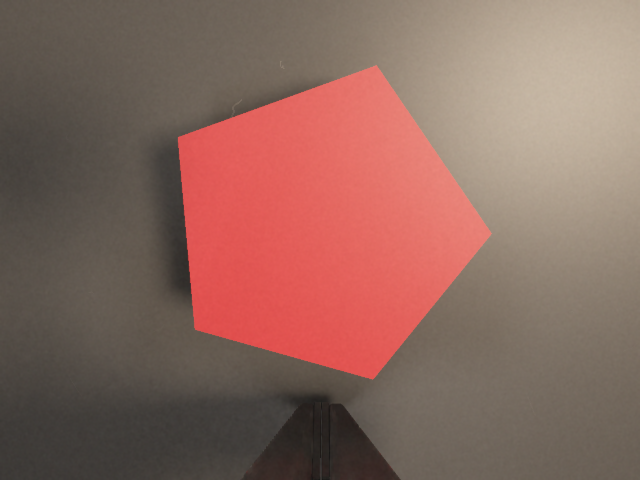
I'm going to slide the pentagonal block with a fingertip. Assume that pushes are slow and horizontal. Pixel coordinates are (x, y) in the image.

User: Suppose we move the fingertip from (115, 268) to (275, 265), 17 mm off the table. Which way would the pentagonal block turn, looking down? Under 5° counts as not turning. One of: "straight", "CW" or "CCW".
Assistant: CCW
